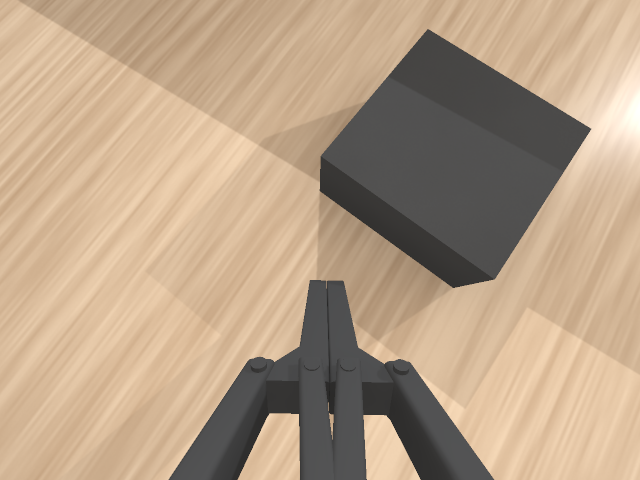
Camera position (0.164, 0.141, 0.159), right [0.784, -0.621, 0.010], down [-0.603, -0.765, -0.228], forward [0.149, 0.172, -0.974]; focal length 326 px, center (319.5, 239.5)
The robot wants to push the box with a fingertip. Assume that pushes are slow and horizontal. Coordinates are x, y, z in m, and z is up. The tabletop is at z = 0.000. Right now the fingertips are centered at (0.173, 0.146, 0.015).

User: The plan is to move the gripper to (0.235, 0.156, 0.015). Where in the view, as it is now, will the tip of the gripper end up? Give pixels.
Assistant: (415, 194)

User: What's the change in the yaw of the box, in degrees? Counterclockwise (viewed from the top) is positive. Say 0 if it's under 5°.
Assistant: 0

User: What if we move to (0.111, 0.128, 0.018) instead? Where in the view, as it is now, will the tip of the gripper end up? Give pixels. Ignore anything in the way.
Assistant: (231, 430)
